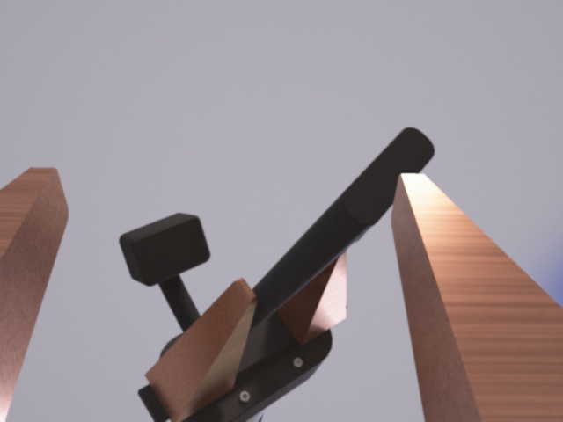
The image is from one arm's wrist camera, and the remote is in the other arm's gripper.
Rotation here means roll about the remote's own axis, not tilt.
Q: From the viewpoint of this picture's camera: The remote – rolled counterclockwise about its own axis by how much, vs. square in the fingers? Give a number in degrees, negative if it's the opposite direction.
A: +16.7

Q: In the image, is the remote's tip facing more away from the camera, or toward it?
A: Toward

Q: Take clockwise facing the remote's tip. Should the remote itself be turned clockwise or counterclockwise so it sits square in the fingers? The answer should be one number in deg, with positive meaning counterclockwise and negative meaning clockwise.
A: -16.7

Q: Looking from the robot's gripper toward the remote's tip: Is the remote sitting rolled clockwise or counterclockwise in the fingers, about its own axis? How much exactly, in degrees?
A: Clockwise, 16.7°
